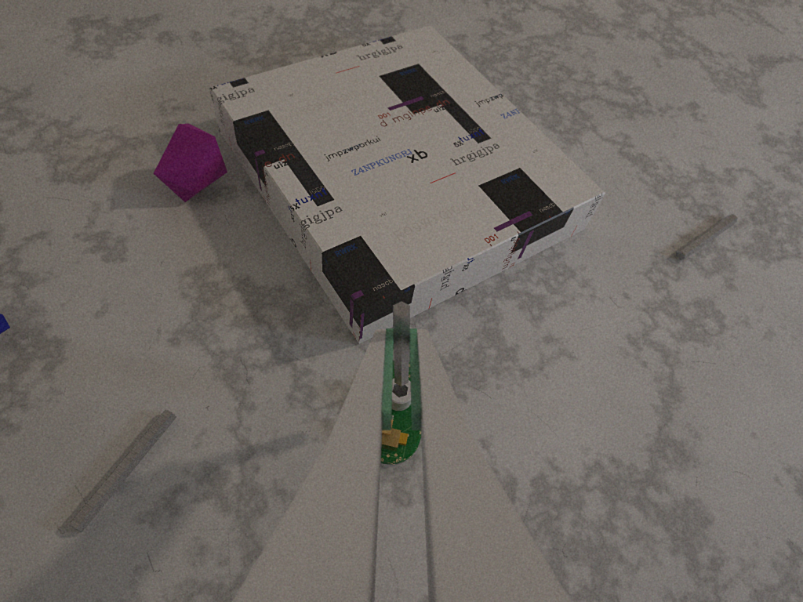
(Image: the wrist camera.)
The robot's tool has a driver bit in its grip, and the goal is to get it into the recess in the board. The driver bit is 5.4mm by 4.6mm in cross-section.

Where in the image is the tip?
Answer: [401, 379]
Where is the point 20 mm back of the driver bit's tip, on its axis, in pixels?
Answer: [401, 351]
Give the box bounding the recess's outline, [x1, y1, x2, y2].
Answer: [392, 382, 408, 397]
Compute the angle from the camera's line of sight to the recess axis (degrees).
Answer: 24
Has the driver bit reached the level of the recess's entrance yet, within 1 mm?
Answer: No
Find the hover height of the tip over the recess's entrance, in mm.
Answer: 16.6
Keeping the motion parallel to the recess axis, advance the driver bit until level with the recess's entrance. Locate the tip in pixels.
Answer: [396, 398]
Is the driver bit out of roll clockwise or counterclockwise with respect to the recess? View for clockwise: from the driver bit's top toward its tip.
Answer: Counterclockwise
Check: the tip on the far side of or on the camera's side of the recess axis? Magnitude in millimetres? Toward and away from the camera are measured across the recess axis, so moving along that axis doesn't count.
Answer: 3.5 mm to the camera's side
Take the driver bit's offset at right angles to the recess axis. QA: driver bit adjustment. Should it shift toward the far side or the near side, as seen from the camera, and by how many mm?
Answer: Far side, 3.5 mm
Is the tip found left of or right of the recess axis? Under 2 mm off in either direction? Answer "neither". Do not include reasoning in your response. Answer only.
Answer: neither
